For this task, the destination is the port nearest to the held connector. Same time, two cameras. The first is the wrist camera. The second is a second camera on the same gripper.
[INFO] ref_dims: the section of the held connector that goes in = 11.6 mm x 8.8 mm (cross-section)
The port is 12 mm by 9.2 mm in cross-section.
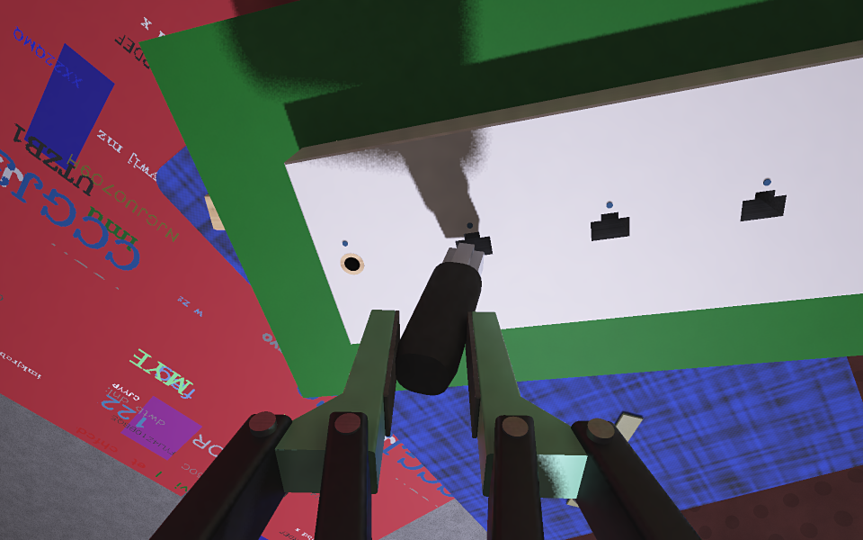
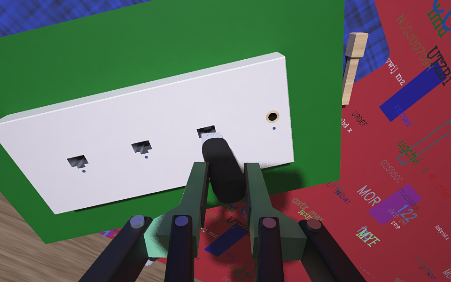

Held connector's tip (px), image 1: (466, 258)
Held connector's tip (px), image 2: (210, 137)
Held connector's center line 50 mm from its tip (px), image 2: (228, 184)
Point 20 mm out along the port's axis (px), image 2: (207, 146)
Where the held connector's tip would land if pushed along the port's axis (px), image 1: (467, 246)
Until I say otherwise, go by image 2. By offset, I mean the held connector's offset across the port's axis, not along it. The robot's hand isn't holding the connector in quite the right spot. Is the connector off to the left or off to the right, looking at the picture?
It's off to the right.
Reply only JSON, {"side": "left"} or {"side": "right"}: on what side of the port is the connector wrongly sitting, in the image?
{"side": "right"}
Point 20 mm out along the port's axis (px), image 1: (472, 277)
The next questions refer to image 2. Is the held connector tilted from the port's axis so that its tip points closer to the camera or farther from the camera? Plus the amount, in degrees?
Farther, 1°
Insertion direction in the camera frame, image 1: [0.11, -0.50, 0.86]
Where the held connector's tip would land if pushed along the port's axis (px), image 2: (210, 131)
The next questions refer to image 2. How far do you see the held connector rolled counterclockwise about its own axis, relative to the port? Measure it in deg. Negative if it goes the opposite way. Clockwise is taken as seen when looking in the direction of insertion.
-13
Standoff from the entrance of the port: 8 mm
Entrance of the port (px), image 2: (206, 131)
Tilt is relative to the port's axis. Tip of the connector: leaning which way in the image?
Left
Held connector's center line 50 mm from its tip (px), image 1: (427, 359)
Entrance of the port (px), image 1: (474, 247)
